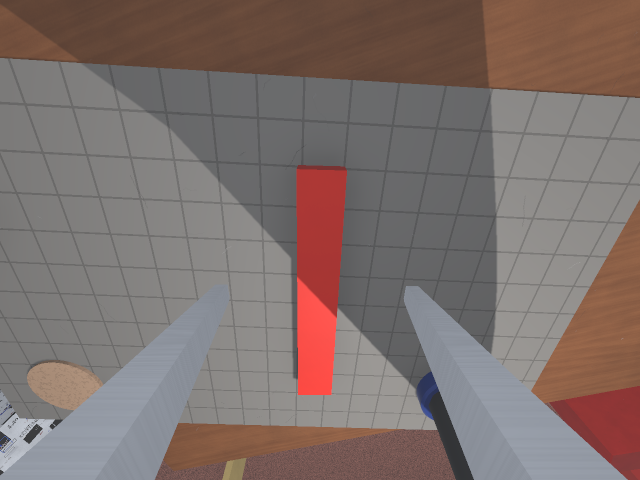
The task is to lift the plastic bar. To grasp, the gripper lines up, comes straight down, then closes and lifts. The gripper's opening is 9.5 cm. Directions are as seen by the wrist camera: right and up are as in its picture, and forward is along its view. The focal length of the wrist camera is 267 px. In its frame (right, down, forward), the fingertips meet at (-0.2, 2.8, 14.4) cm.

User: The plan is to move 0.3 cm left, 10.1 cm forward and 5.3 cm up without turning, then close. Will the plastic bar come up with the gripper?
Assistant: Yes
